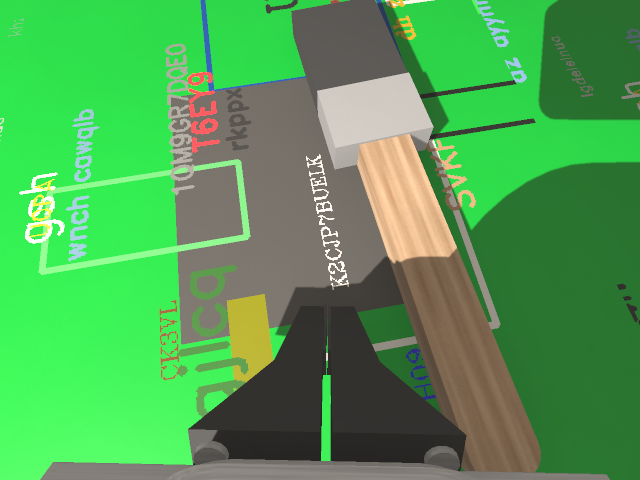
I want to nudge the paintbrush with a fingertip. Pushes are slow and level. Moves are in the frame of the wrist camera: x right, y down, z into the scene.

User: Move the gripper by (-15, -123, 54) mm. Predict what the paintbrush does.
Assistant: It slides along with almost no turn.
